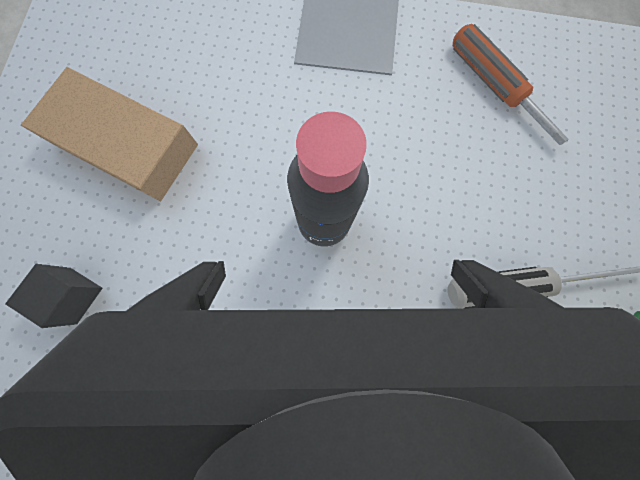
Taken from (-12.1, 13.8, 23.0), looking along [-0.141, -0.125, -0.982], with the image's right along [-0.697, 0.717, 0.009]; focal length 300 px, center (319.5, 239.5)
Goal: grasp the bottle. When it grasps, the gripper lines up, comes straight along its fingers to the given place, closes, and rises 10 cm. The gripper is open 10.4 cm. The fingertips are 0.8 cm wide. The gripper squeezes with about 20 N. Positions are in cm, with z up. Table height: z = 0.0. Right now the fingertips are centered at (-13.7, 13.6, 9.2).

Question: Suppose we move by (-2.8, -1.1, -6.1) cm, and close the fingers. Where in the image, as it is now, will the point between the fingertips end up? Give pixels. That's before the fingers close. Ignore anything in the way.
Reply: (349, 235)

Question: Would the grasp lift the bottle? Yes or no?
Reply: No

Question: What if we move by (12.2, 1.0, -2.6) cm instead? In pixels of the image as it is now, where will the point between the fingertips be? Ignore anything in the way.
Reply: (176, 468)

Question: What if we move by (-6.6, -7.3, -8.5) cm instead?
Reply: (322, 155)
